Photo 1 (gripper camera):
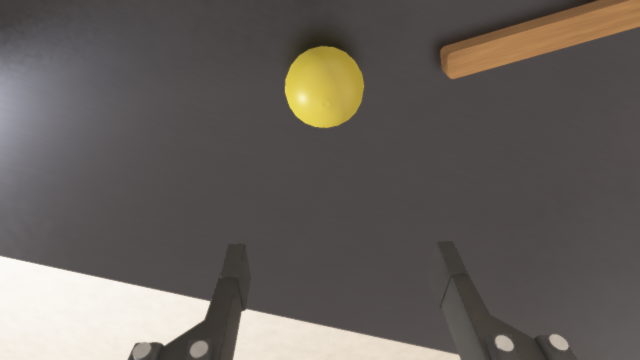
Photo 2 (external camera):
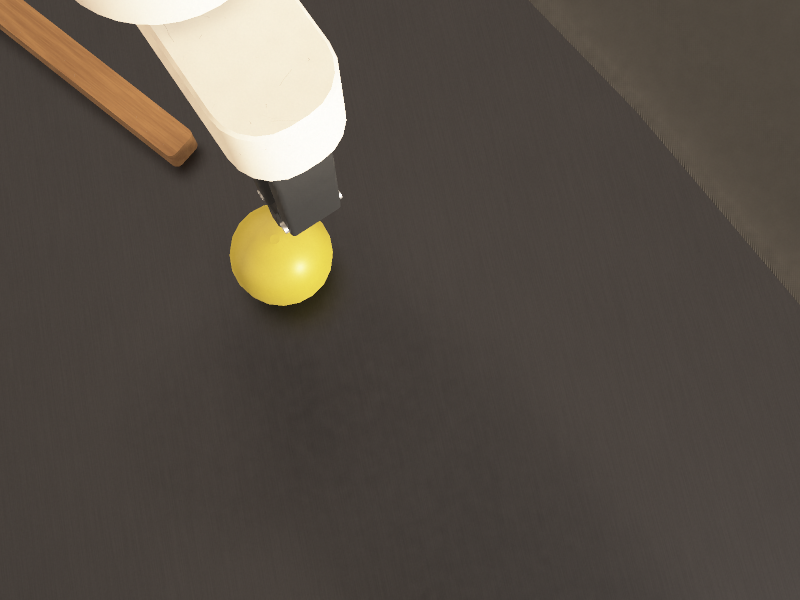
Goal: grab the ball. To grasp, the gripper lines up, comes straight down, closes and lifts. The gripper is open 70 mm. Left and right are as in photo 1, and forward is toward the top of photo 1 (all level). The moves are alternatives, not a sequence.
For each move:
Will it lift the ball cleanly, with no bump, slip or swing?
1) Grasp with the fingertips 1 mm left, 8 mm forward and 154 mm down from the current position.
Yes.
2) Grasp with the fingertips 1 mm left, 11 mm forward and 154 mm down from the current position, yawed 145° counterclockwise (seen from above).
Yes.
